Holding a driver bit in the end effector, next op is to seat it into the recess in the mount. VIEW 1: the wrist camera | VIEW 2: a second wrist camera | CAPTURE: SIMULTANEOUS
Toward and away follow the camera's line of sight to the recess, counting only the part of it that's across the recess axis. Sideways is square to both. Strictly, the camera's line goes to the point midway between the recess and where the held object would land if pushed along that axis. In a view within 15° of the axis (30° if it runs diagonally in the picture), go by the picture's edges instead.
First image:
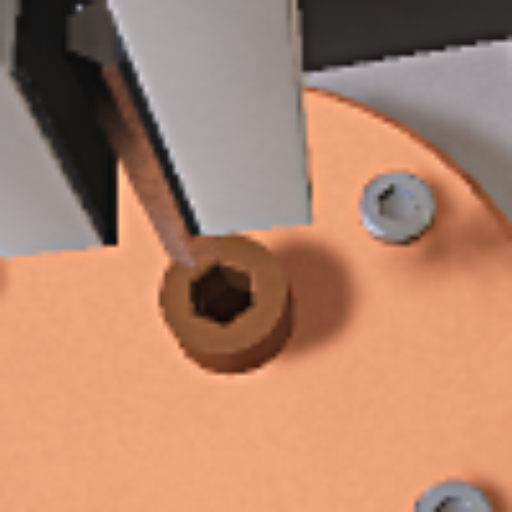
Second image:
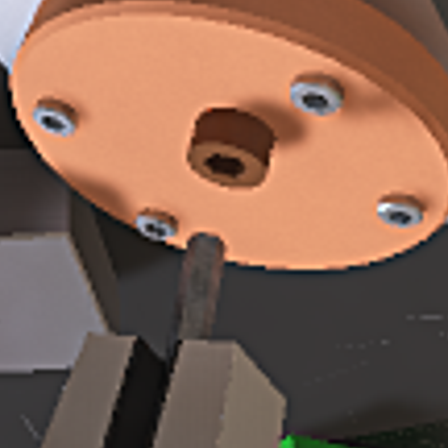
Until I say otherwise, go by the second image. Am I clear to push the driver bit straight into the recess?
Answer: No. Tilt the driver bit's tail end 2.0 degrees to the left, pivoting on its tip. Twist it 3.7 degrees anticlockwise, as seen from its tail end. Then push it straight in.
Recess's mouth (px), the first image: (222, 292)
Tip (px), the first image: (196, 241)
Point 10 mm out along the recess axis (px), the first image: (199, 247)
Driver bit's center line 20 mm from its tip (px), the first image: (143, 125)
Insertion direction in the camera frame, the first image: [0.08, 0.44, 0.89]
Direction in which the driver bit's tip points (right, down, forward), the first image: [0.05, 0.42, 0.91]
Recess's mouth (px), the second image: (226, 166)
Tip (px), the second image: (208, 239)
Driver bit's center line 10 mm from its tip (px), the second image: (194, 309)
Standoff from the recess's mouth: 11.2 mm
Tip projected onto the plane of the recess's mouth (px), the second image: (225, 166)
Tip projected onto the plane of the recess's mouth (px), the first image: (221, 292)
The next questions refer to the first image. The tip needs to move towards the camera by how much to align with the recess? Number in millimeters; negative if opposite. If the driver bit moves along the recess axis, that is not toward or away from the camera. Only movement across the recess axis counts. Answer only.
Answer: 0.1
